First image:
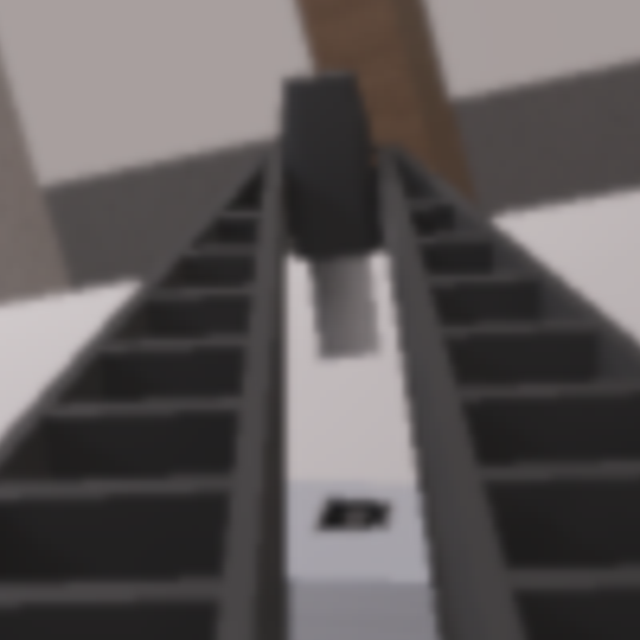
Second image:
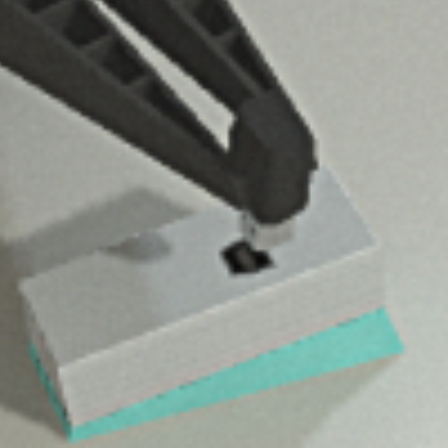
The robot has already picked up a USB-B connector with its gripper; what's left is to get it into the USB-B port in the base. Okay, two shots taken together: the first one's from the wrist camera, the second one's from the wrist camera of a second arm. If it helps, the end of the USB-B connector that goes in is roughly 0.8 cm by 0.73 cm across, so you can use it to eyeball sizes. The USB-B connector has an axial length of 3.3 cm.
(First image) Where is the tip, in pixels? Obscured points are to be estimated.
(349,351)

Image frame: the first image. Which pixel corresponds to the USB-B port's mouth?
(354,514)

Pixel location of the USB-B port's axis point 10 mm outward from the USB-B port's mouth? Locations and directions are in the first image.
(348,432)

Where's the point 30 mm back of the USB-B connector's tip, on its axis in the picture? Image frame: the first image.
(321,98)

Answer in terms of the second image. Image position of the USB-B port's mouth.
(245,256)

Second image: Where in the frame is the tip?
(263,233)

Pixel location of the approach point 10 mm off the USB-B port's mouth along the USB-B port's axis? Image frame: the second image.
(242,223)

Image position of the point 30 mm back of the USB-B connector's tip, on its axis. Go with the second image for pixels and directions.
(271,129)

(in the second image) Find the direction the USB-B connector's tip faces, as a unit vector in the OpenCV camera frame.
[0.07, 0.48, 0.88]

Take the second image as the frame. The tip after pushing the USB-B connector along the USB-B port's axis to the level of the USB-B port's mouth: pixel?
(268,288)

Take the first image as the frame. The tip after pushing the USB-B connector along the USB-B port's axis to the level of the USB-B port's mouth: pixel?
(359,479)

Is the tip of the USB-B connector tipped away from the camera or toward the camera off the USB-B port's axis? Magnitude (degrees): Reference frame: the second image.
away, 6 degrees

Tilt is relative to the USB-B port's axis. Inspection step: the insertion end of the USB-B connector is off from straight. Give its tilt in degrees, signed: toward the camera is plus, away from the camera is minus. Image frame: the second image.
-6°

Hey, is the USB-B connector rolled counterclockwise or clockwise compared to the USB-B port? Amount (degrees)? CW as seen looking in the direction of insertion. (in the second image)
Unclear from this view: somewhere between 16 degrees clockwise and 18 degrees counterclockwise. A closer look or another angle would help.

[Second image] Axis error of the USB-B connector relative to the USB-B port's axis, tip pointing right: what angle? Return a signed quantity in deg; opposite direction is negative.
-5

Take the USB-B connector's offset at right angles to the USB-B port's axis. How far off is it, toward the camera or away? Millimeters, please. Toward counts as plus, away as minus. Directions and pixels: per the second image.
+8.5 mm

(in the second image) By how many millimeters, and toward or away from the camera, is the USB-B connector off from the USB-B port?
8.5 mm toward the camera.

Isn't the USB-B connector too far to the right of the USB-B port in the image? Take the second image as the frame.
Yes

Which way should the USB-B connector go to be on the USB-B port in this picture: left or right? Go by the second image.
left

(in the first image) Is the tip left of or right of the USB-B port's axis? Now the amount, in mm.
right, 0.9 mm

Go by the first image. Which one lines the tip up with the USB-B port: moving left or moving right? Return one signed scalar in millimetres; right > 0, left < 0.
-0.9
